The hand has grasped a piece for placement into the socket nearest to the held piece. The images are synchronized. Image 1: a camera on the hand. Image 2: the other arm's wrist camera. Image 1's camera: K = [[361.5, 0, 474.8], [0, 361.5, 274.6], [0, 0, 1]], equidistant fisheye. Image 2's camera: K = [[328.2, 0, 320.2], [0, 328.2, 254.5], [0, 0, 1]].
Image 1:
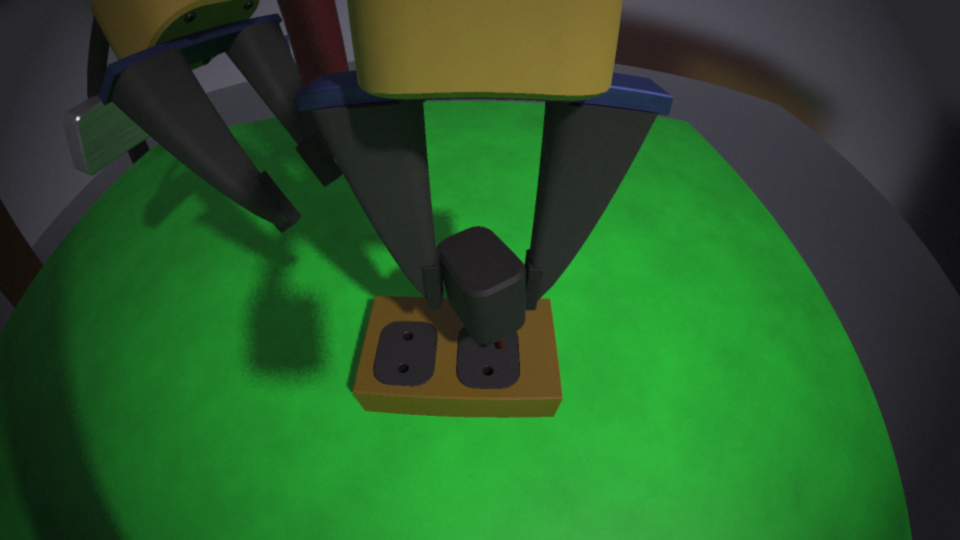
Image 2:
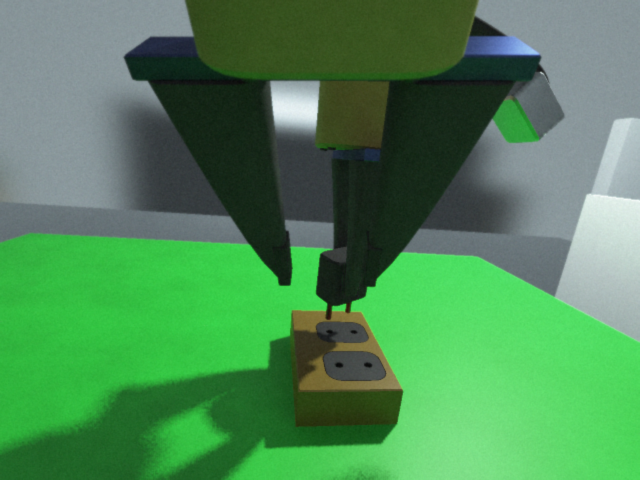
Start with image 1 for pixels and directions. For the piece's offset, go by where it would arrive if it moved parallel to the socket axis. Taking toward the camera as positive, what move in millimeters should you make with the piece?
4 mm
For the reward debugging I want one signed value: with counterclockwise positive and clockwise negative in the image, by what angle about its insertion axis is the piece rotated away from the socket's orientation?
30°
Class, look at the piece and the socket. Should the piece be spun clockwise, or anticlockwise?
clockwise
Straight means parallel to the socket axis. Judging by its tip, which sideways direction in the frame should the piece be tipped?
Left
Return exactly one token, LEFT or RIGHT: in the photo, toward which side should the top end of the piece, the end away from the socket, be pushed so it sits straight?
RIGHT
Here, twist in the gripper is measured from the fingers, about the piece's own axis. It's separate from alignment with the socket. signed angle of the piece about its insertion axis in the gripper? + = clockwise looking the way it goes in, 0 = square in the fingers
-30°
